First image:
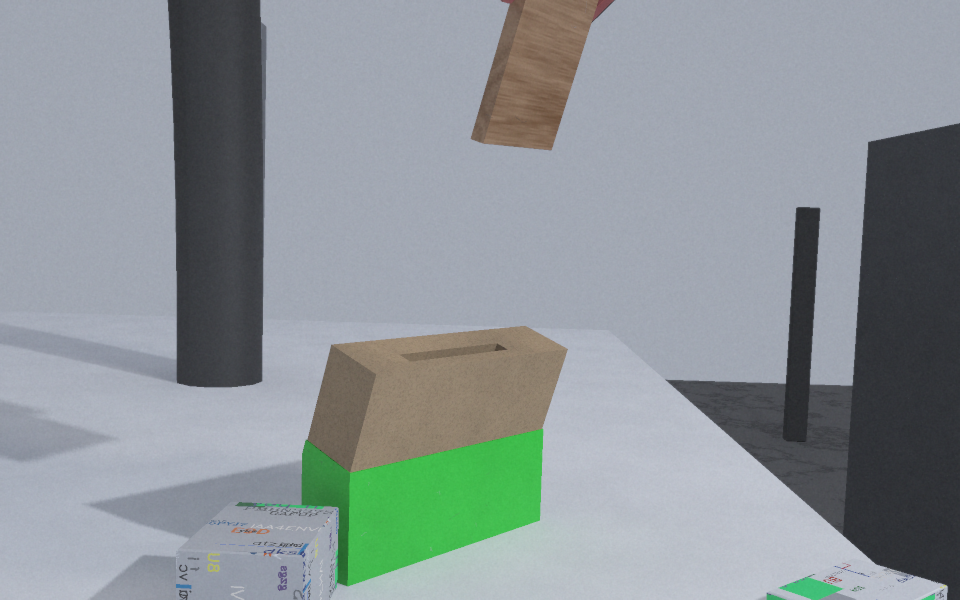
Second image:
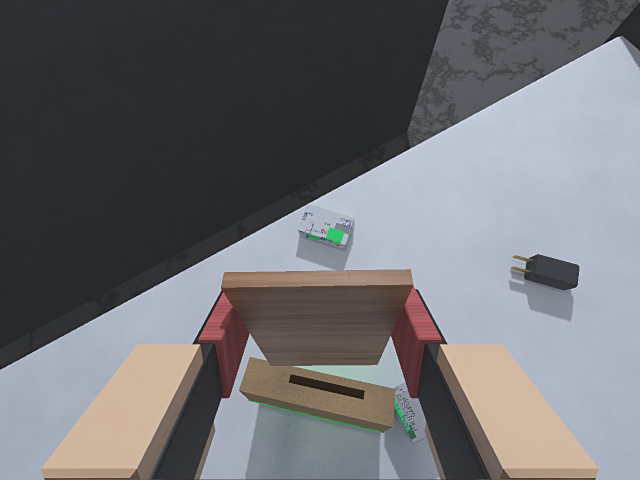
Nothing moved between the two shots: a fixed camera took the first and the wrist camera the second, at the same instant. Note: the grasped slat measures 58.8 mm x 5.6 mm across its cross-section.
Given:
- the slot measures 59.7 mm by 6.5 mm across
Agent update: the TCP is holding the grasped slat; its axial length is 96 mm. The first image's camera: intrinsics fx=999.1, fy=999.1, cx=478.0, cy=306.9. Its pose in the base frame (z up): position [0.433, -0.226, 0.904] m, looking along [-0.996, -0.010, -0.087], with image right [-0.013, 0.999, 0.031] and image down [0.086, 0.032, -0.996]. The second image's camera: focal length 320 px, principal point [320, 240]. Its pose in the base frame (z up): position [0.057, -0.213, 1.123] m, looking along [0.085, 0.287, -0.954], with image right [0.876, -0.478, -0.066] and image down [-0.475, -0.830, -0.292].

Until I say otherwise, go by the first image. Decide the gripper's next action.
Turn the grasped slat 11.8 degrees clockwise, as seen from its back end. Shift the grasped slat 1.0 mm to the right and 3.6 mm toward the viewer. Then slide it straight in.
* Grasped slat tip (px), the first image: [513, 145]
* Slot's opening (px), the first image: [456, 351]
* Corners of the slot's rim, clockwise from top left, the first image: [399, 354], [497, 343], [507, 349], [410, 361]
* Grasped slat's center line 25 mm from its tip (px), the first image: [532, 81]
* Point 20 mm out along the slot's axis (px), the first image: [469, 306]
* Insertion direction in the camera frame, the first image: [-0.27, 0.92, 0.29]
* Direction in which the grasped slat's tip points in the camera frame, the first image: [-0.28, 0.92, 0.26]
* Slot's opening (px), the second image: [326, 386]
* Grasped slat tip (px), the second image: [323, 360]
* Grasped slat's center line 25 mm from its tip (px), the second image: [322, 347]
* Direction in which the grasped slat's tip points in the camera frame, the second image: [0.03, 0.57, 0.82]
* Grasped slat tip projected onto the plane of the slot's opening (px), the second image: [322, 390]
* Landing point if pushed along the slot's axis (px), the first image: [454, 348]
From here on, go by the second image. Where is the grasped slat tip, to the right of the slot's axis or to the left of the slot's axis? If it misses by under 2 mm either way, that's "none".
Left
